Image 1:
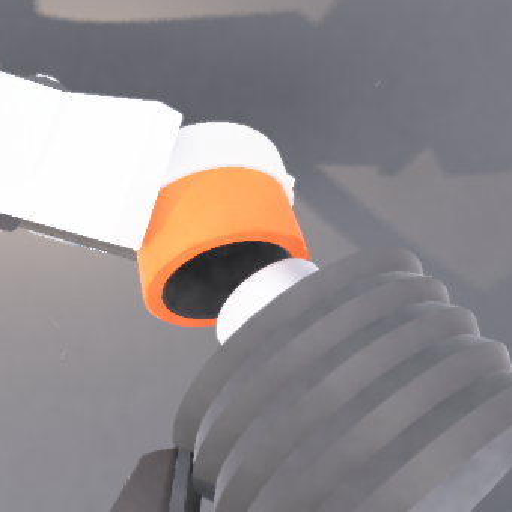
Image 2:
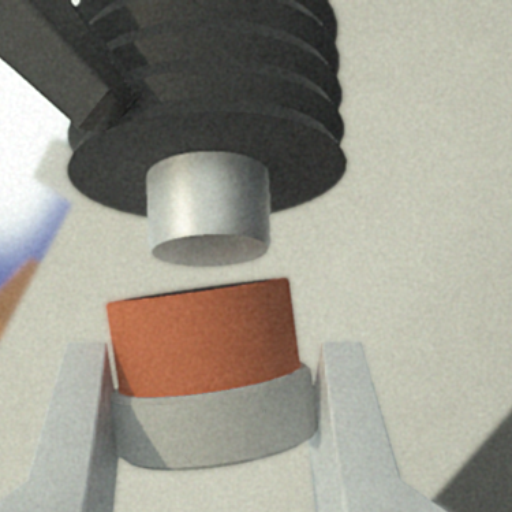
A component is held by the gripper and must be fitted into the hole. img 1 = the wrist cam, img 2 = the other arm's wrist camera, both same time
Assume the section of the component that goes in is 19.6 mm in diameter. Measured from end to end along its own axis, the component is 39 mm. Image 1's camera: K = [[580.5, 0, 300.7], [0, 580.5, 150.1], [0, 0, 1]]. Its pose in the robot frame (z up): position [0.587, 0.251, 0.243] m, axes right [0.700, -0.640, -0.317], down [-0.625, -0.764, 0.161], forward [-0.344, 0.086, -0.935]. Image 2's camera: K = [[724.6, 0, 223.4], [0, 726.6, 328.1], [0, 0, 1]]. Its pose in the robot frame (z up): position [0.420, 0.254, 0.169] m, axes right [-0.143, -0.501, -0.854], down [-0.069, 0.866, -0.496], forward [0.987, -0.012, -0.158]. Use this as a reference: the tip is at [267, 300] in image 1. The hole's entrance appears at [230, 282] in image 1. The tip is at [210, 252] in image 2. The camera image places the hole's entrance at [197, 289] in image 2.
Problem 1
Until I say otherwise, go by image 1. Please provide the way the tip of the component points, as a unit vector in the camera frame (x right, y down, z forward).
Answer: [-0.56, -0.56, 0.61]
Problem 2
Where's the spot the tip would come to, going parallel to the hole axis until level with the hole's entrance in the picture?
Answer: [259, 273]
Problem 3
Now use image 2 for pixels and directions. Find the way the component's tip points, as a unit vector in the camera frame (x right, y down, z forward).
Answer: [0.03, 0.98, -0.18]
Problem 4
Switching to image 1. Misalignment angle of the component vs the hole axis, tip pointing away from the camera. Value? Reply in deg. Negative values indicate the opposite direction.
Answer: 3
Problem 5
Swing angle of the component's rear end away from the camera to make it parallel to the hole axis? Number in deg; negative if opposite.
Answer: 3
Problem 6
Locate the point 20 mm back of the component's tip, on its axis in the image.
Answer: [339, 401]
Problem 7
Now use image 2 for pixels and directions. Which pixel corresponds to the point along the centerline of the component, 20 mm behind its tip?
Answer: [206, 134]
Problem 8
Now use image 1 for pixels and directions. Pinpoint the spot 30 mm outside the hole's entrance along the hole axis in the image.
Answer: [279, 469]
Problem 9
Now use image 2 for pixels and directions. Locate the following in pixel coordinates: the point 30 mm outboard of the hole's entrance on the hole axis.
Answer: [169, 90]
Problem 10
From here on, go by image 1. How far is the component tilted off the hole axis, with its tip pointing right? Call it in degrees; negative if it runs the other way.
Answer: -16
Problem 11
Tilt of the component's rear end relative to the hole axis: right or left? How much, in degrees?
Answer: 16 degrees right
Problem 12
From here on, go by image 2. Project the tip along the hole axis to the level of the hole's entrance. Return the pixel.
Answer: [214, 285]
